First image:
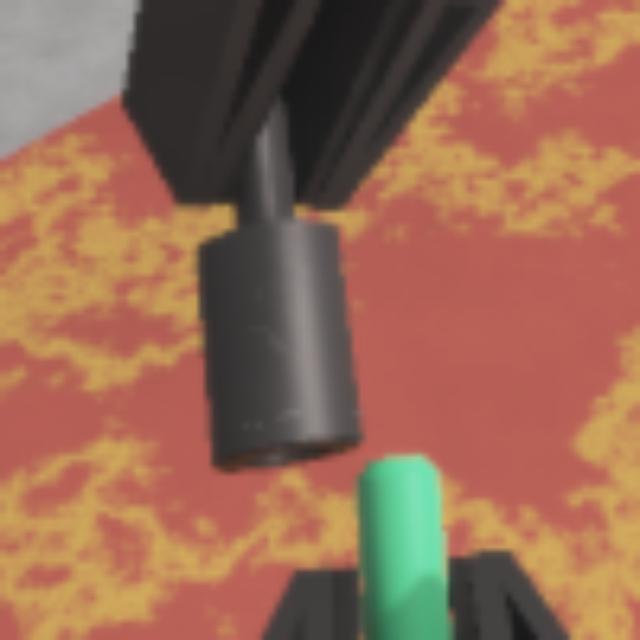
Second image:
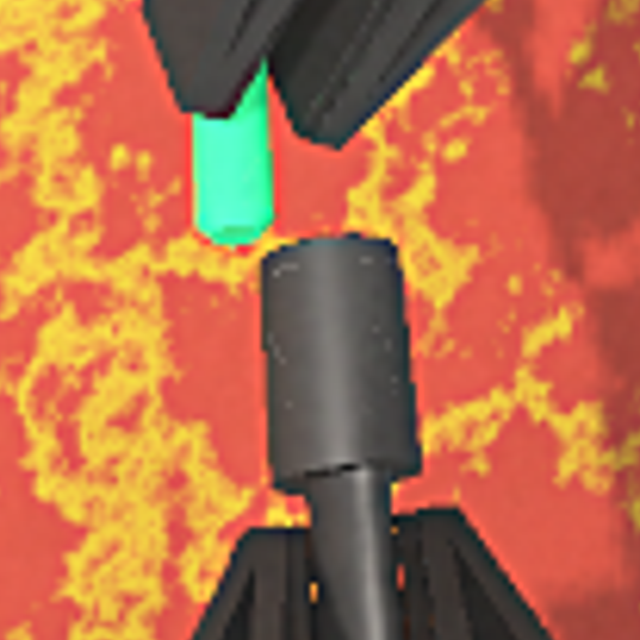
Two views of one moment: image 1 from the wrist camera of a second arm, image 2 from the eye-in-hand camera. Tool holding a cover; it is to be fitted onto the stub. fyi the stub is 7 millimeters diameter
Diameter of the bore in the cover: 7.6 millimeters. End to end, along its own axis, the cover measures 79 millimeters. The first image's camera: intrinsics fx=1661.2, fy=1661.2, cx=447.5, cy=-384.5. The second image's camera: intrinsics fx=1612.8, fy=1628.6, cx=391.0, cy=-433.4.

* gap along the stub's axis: 0.8 mm
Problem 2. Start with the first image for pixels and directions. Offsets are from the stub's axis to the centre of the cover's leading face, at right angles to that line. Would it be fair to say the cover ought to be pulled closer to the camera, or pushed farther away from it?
pushed
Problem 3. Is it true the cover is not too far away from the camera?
Yes
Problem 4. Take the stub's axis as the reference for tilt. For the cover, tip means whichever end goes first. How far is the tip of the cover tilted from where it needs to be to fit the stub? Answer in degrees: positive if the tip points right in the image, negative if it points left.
+4°
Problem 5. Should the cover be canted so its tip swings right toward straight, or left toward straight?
Left
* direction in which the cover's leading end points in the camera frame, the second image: [-0.11, -0.78, 0.61]
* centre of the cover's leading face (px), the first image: [288, 457]
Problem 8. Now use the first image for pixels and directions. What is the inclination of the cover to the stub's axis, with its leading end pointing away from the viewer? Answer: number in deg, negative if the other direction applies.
-5
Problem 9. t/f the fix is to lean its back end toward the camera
true
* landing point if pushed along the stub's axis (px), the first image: [289, 468]
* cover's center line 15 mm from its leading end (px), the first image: [269, 268]
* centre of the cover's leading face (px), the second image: [329, 255]
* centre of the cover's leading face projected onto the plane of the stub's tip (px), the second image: [328, 245]
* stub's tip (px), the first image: [395, 458]
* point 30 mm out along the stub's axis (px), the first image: [372, 94]
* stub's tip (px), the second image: [235, 235]
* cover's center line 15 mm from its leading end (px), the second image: [344, 445]
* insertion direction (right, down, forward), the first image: [0.09, 0.88, -0.47]
